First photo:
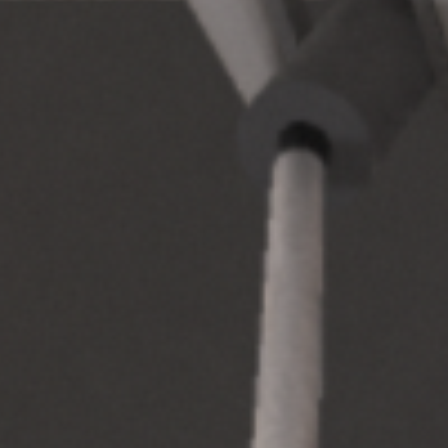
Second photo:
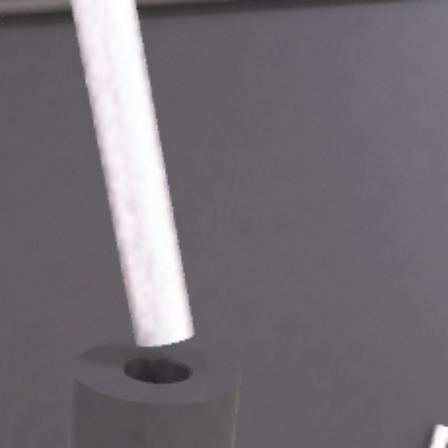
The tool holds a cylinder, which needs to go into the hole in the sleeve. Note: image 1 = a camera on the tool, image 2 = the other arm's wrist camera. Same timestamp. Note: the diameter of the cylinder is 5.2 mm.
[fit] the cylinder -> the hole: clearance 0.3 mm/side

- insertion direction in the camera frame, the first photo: [0.28, -0.49, 0.82]
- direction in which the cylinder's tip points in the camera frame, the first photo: [0.00, -0.53, 0.85]
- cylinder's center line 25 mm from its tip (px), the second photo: [111, 48]
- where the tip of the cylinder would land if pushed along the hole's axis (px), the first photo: [305, 162]
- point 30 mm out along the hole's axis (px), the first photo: [206, 274]

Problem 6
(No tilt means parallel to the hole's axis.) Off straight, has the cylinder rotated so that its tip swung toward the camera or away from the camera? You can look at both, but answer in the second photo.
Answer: Toward the camera

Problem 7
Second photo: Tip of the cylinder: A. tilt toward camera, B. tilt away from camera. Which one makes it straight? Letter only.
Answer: B

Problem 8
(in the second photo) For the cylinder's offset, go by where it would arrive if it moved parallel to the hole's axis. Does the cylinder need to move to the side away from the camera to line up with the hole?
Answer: No

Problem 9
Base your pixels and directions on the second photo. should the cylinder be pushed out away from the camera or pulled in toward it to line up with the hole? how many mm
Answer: pulled in toward the camera, 1.5 mm

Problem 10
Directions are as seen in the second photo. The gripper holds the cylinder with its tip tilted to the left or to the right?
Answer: The tip is tilted to the right.

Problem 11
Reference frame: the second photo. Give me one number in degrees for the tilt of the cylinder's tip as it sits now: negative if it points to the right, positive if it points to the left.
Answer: -15°
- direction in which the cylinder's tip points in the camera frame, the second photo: [0.16, 0.97, 0.19]
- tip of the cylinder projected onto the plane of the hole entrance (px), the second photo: [163, 364]
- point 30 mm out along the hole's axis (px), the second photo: [185, 11]
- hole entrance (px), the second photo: [157, 370]
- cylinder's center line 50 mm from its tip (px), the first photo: [286, 435]
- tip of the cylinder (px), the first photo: [298, 172]
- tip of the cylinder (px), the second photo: [165, 338]
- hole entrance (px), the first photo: [304, 148]

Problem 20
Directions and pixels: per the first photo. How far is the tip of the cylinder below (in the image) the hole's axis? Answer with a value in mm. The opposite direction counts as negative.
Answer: +1.6
